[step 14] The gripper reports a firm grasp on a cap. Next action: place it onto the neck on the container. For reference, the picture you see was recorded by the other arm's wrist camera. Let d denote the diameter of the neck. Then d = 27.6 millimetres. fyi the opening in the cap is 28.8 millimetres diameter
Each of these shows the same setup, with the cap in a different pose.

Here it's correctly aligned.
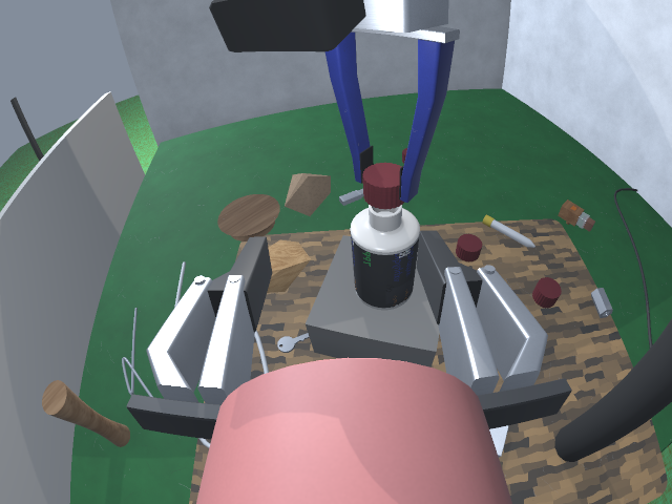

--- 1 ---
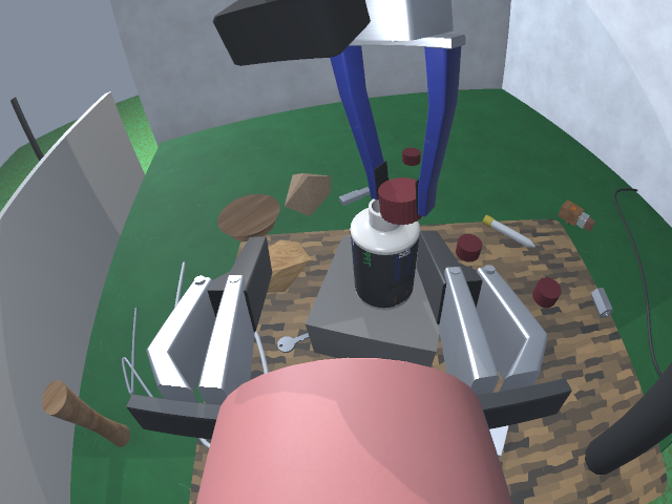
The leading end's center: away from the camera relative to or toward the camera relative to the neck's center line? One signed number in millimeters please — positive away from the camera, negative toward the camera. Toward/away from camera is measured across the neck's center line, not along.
-11.2

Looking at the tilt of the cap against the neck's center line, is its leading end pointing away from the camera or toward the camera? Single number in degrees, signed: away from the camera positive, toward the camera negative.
-4

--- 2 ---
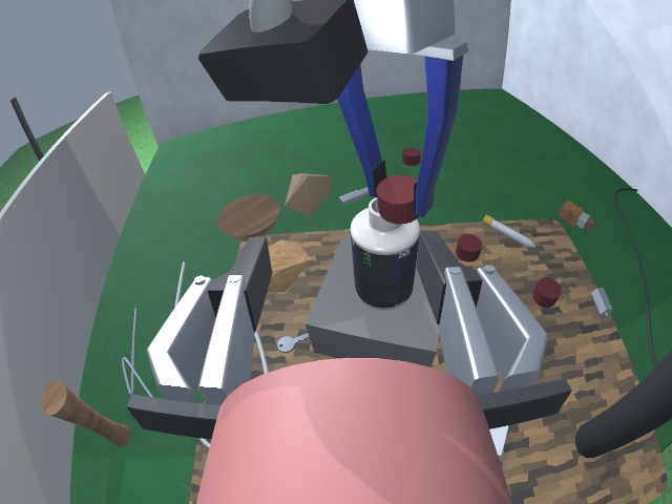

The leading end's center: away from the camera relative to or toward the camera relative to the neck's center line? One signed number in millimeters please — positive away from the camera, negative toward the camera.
-8.3

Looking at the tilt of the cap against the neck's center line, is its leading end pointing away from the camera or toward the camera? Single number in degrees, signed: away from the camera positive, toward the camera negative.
3

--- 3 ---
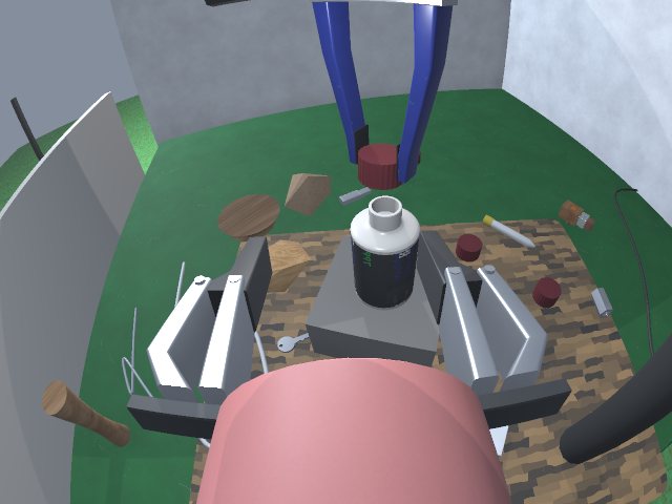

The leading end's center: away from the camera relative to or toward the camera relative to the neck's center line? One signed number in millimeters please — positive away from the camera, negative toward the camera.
-5.1

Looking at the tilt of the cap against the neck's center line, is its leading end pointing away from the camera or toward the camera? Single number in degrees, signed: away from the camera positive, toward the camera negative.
-3

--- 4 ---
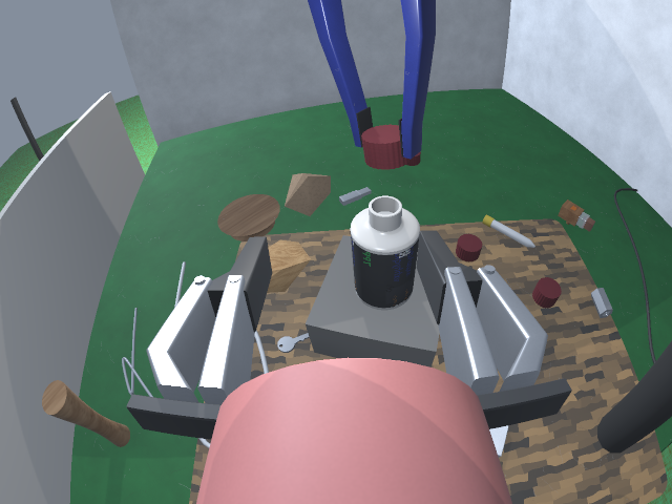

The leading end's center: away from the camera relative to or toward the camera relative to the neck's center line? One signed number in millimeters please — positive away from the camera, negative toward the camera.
2.8

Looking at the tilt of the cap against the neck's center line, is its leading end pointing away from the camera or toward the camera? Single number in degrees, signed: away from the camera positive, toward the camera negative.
-4

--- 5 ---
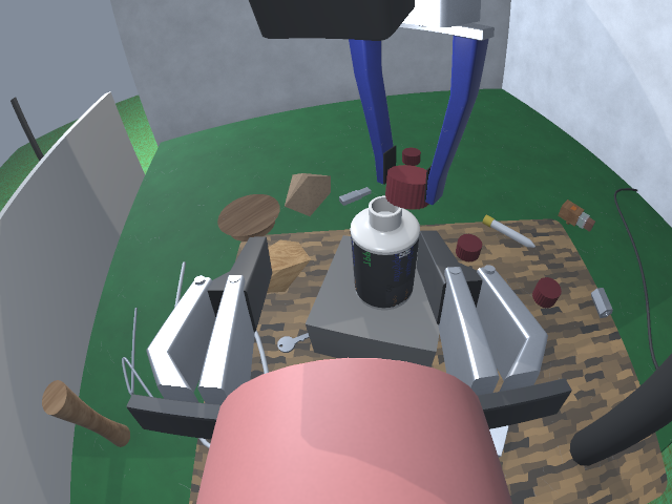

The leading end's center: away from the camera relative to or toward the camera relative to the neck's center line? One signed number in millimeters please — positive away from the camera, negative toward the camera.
-8.6

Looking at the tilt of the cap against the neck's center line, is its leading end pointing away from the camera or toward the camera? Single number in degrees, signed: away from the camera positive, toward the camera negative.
-10

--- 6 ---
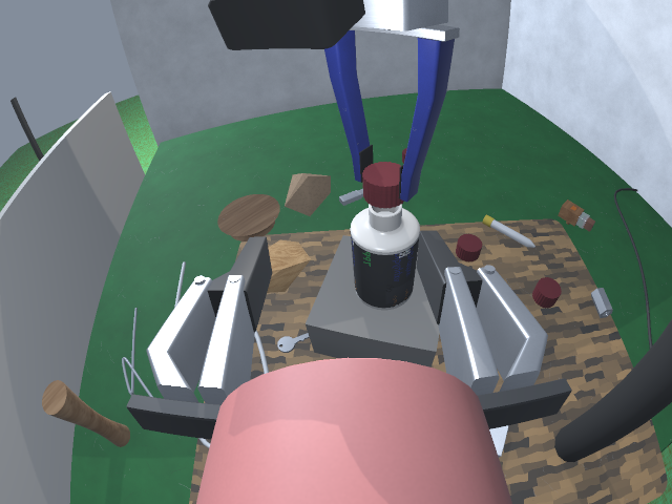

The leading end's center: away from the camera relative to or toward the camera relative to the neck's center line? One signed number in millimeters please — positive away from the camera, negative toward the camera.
-0.2

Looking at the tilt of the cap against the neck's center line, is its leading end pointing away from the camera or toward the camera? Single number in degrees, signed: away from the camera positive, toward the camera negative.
0

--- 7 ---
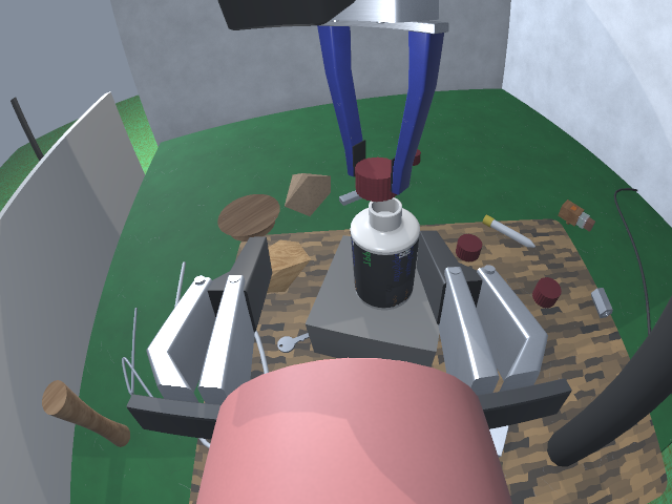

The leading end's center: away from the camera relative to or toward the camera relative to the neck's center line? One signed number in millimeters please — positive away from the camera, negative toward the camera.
5.6

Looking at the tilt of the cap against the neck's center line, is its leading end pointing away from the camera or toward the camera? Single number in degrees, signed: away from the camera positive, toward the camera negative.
-3
